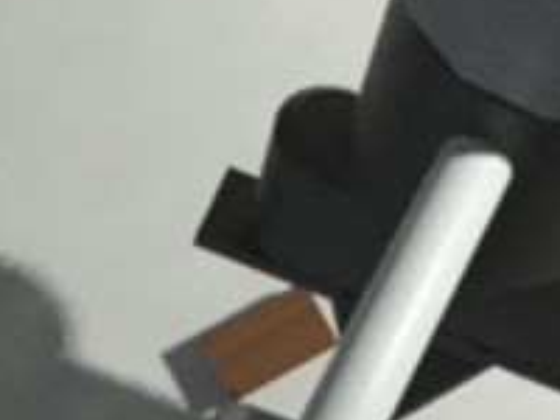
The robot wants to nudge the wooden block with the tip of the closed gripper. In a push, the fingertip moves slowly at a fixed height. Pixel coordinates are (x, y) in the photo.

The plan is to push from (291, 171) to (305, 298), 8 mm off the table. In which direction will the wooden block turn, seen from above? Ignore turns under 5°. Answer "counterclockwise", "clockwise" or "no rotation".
clockwise
